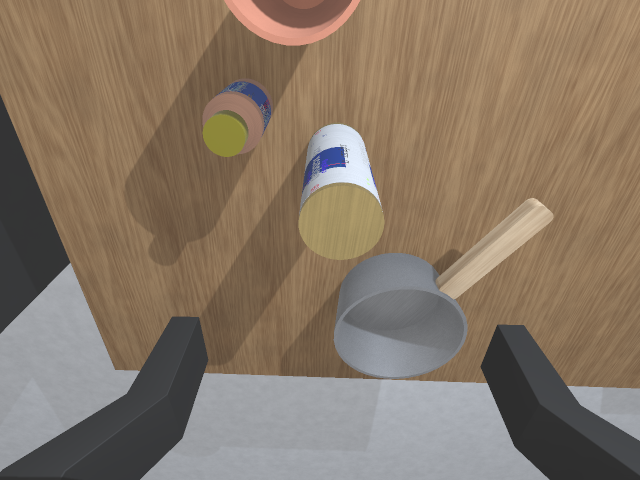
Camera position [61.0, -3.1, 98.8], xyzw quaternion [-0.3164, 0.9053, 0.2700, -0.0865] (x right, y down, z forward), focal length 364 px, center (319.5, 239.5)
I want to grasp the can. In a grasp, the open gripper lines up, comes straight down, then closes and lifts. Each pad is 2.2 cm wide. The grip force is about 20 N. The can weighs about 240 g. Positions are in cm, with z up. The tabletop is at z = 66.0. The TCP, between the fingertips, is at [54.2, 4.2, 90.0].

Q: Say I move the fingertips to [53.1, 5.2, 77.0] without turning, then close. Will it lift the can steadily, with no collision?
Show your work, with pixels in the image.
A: Open fingertips: [264, 204] and [413, 208]
Their height above the table: 11.0 cm
Way in: clear.
The fingers overlap it by 2.4 cm from their tips.
Width at the pads: 5.2 cm
Once gripped, the pads press on it head-on.
Weight: about 240 g
Center of mass: [338, 181], 0.1 cm horizontally from the middle of where it's gripped
The pads can hold that.
Answer: Yes.

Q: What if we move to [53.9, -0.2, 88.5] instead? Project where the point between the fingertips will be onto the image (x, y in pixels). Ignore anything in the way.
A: [435, 240]

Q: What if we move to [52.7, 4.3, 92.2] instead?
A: [383, 420]

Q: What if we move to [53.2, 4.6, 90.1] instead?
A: [360, 361]

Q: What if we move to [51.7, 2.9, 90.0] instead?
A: [424, 353]

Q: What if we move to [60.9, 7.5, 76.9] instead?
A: [222, 161]

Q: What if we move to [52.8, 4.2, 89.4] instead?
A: [372, 345]

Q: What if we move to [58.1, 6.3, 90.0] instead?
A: [219, 324]

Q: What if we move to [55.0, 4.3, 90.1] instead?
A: [327, 337]
